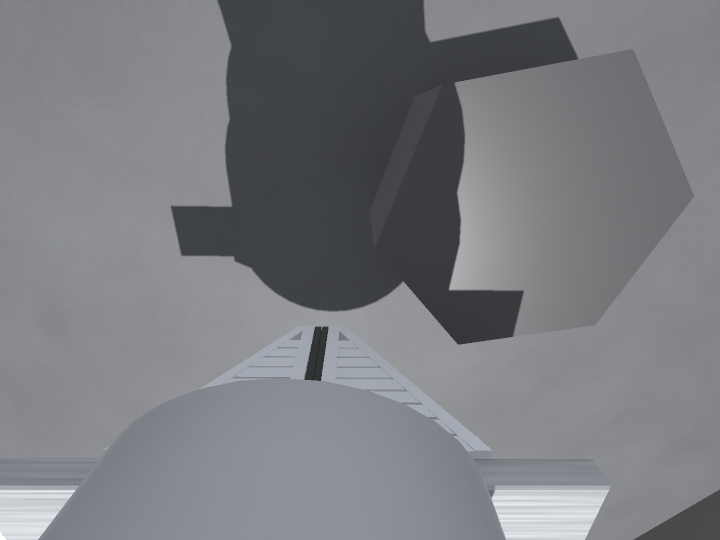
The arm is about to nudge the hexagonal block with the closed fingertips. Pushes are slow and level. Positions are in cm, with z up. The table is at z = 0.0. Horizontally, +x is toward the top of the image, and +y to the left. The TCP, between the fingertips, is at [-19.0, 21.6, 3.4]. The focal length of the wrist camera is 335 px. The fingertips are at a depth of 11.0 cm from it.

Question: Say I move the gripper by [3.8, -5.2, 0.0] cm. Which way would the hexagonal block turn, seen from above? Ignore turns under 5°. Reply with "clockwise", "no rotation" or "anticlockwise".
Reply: no rotation
